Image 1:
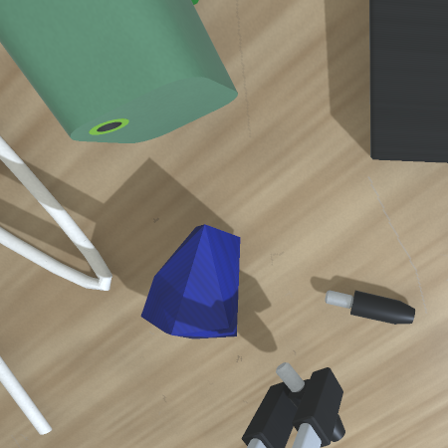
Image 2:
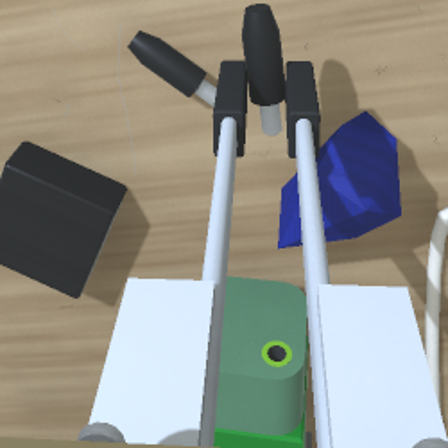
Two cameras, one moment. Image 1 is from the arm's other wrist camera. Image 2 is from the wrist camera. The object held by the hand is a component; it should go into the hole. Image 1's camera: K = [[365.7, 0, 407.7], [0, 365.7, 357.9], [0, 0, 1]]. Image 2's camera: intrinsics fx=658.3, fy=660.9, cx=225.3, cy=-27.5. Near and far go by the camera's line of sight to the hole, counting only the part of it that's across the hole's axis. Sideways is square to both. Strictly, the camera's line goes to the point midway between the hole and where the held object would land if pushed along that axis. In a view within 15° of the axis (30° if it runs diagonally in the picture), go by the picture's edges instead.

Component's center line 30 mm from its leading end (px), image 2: [260, 32]
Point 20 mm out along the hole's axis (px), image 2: [277, 301]
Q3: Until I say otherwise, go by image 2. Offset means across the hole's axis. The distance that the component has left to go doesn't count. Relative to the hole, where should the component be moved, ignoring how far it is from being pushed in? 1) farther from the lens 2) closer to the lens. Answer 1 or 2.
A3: 2
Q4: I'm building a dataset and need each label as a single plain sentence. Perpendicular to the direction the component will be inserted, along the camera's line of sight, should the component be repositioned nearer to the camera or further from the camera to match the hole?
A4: It should be repositioned nearer to the camera.
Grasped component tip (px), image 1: [280, 366]
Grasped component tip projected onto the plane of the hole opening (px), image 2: [271, 347]
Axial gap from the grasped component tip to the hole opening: 76.5 mm
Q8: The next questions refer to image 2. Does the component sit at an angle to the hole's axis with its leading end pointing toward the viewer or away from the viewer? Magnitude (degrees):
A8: 0°
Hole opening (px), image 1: [109, 126]
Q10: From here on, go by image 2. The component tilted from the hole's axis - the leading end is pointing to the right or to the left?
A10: Right
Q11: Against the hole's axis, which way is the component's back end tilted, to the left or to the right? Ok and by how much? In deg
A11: Left, 6°
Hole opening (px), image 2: [276, 353]
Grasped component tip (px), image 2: [272, 132]
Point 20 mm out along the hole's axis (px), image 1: [164, 208]
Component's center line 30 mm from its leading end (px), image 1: [328, 423]
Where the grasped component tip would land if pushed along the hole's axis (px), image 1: [121, 124]
